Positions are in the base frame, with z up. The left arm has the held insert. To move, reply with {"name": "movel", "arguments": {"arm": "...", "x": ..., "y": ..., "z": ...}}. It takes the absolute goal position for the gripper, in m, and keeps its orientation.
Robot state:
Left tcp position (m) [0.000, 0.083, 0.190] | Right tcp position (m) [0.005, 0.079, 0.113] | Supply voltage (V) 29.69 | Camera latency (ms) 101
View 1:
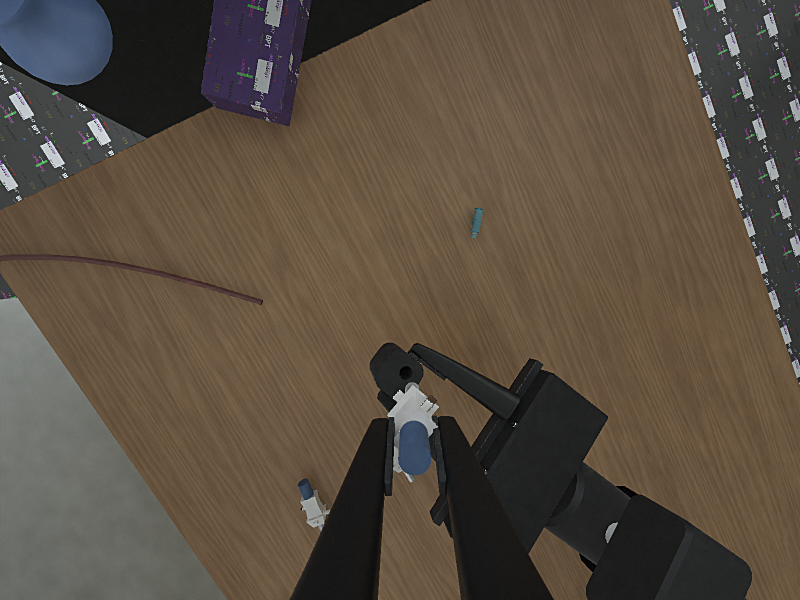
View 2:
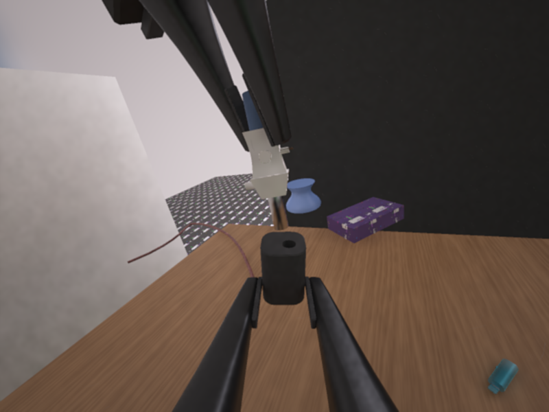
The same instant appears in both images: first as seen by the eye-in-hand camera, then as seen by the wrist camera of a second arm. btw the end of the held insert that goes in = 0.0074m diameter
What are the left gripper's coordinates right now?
[0.000, 0.083, 0.190]
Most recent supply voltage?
29.69 V
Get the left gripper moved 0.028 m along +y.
{"name": "movel", "arguments": {"arm": "left", "x": 0.000, "y": 0.111, "z": 0.190}}
